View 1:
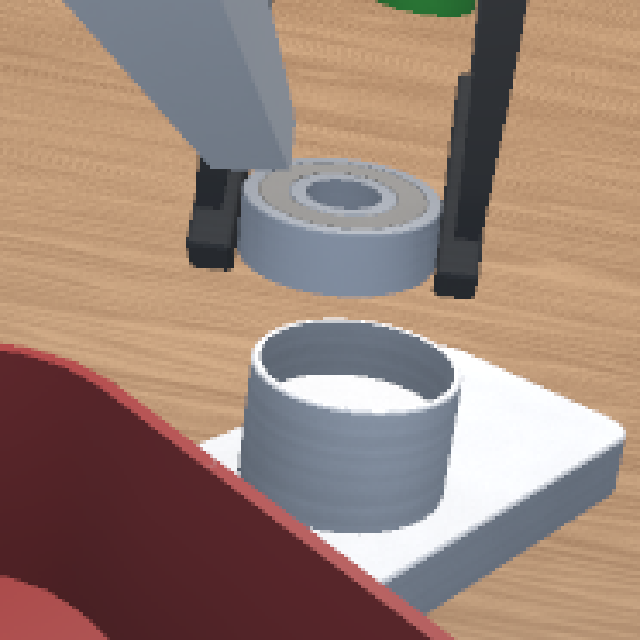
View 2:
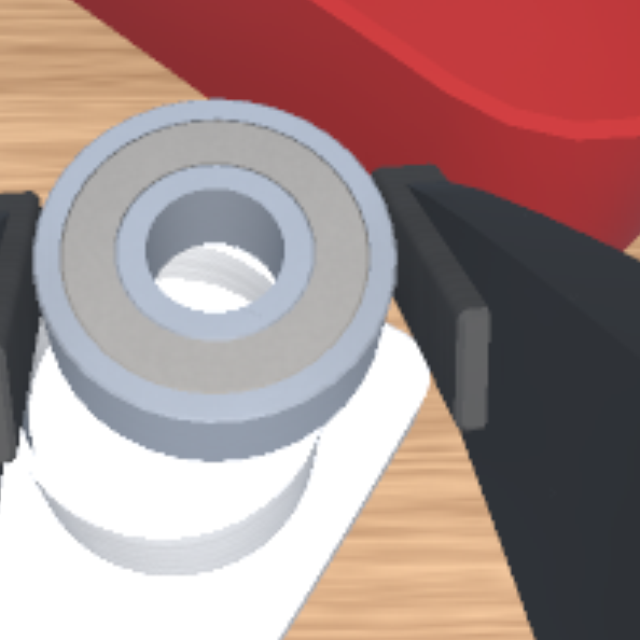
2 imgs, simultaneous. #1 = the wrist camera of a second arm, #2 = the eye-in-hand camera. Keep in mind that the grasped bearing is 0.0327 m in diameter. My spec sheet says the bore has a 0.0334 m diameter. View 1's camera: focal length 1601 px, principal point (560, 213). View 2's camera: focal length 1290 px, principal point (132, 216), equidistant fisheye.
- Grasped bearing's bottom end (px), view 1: (337, 253)
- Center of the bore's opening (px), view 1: (358, 362)
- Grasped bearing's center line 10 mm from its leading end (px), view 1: (343, 198)
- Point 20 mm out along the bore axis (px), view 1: (373, 255)
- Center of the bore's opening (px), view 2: (164, 378)
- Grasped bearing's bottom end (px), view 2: (214, 300)
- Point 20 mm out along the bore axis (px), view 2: (153, 308)
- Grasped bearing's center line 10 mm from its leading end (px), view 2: (214, 252)
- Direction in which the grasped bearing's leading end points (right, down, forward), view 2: [0.06, 0.49, 0.87]
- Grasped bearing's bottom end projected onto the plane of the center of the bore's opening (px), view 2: (217, 370)
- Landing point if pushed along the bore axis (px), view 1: (323, 359)

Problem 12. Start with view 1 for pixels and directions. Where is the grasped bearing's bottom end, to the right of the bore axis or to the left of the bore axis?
Left

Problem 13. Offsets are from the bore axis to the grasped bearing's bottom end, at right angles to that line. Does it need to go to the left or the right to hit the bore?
right

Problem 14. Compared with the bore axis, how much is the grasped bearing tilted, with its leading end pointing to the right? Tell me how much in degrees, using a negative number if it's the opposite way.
1.4

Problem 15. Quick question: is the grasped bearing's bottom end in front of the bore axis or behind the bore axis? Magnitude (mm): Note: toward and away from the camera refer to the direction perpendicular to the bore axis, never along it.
0.3 mm in front

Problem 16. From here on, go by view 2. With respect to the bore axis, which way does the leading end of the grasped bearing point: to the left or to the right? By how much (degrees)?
1.3° left

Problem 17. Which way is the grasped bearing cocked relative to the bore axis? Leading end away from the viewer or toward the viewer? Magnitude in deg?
2.4° toward
